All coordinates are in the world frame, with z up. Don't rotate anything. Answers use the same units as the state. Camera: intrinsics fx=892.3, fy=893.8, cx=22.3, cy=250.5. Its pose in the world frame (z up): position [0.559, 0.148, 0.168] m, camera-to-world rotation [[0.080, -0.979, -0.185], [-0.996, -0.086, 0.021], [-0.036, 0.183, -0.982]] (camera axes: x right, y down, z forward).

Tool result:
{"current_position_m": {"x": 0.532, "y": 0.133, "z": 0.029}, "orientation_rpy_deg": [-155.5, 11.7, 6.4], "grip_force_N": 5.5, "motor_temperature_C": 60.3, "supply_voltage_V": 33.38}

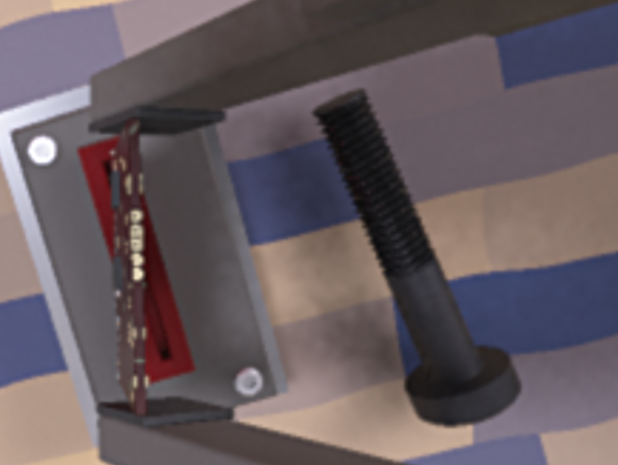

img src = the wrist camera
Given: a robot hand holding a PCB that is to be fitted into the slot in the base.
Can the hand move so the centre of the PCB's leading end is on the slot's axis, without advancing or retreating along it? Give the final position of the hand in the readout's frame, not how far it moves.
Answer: {"x": 0.531, "y": 0.128, "z": 0.029}
